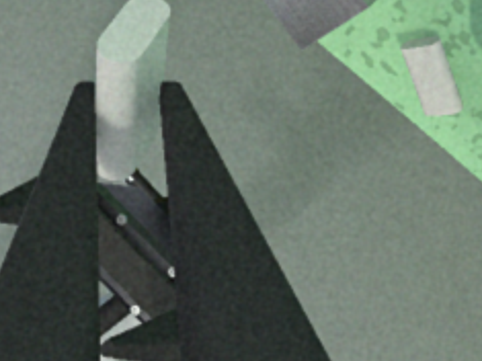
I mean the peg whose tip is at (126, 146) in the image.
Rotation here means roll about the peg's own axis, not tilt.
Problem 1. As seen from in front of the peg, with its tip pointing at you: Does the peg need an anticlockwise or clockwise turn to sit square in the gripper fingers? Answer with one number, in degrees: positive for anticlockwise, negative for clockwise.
-29
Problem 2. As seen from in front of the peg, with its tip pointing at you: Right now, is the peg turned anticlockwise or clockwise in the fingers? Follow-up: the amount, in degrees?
anticlockwise, 29°
